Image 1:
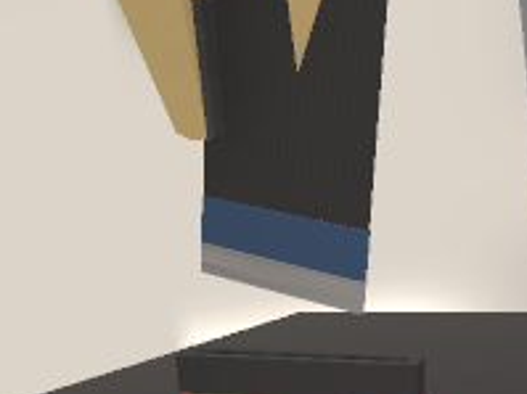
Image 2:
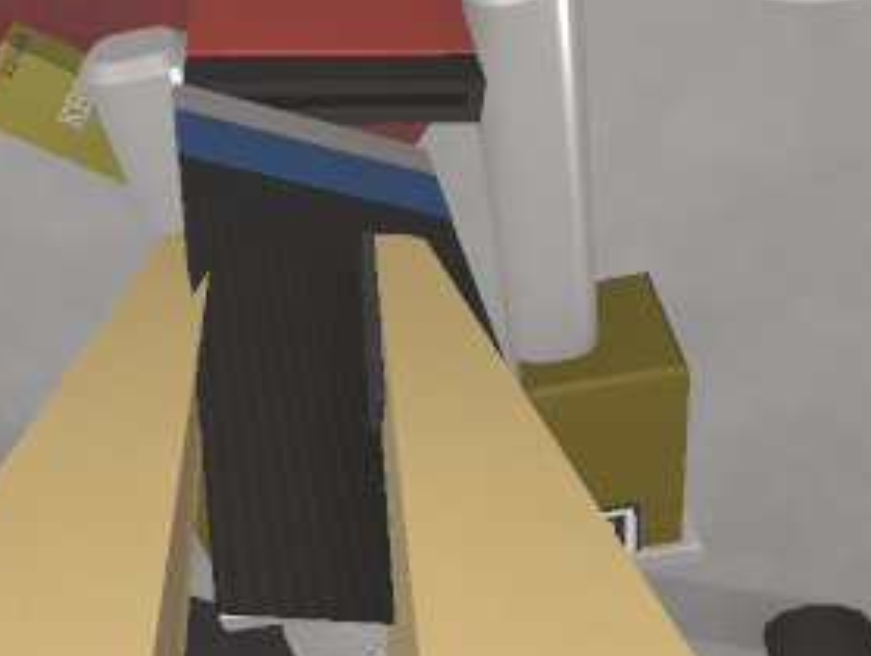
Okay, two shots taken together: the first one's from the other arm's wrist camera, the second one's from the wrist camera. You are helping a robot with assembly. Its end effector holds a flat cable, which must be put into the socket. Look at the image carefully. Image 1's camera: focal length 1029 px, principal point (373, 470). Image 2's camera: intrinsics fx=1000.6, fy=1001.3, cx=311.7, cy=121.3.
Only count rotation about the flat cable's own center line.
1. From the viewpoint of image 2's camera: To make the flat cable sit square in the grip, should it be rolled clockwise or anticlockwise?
anticlockwise
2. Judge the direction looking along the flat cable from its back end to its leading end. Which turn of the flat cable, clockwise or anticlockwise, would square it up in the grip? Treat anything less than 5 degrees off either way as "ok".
anticlockwise
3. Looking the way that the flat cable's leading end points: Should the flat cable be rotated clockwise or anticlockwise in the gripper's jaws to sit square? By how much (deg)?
anticlockwise, 23.5 degrees
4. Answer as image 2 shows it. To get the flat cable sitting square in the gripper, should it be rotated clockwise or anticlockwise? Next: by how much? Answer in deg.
anticlockwise, 23.5 degrees
